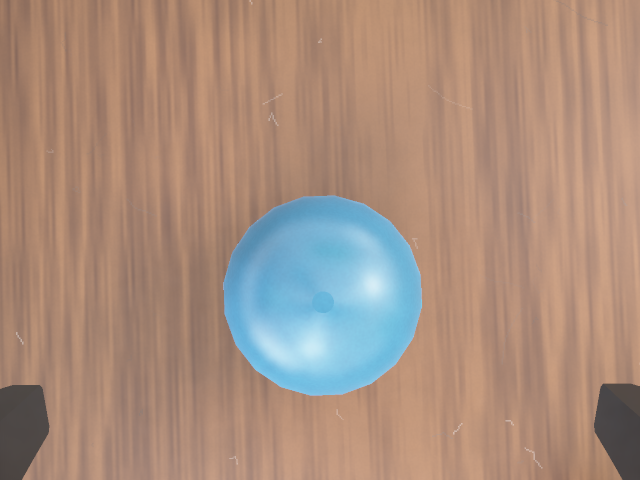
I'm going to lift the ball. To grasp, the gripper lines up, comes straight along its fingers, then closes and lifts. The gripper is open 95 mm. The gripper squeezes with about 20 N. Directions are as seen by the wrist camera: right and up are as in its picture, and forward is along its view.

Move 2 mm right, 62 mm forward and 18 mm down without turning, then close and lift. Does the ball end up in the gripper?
No

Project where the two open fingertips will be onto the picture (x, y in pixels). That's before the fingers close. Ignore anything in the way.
(157, 406) and (496, 405)
